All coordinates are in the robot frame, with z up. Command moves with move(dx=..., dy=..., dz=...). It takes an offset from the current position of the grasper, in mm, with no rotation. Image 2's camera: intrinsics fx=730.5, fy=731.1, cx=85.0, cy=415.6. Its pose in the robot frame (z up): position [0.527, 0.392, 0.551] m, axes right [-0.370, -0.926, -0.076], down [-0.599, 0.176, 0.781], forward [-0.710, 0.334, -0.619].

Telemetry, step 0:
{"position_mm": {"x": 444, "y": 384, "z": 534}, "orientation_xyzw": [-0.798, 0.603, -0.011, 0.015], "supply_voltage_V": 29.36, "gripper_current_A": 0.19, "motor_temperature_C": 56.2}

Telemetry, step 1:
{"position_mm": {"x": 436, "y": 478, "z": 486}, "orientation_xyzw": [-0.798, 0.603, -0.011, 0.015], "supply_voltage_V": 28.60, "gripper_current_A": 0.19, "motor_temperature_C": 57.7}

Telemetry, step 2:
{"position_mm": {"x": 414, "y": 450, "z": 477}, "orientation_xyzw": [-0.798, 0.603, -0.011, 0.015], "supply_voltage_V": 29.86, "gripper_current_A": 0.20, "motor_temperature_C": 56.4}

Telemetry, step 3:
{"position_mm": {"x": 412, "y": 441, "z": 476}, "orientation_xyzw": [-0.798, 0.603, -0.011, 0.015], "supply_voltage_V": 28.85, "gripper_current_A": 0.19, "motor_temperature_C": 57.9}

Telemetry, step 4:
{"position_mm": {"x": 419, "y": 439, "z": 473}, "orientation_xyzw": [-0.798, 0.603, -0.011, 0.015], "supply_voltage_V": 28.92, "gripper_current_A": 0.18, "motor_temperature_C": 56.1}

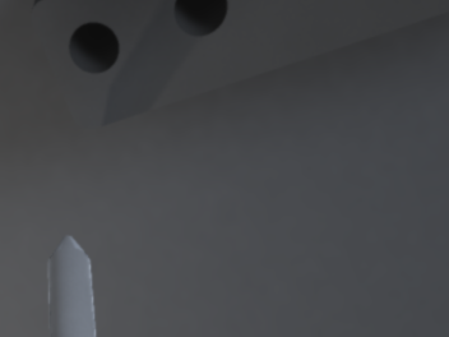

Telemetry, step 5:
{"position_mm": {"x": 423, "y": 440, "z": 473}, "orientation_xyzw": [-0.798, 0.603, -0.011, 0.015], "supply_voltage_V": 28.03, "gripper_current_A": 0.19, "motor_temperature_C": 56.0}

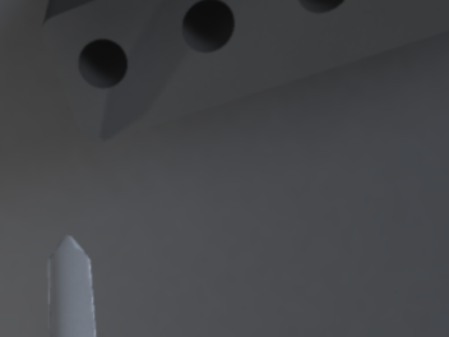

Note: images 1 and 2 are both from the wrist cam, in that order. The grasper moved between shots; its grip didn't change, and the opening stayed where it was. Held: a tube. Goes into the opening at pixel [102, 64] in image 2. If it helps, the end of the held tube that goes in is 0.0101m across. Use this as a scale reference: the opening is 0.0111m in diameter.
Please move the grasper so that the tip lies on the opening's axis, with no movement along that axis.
move(dx=30, dy=-19, dz=0)
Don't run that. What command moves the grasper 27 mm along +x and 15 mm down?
move(dx=27, dy=0, dz=-15)
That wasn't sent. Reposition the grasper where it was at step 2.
move(dx=-9, dy=10, dz=4)
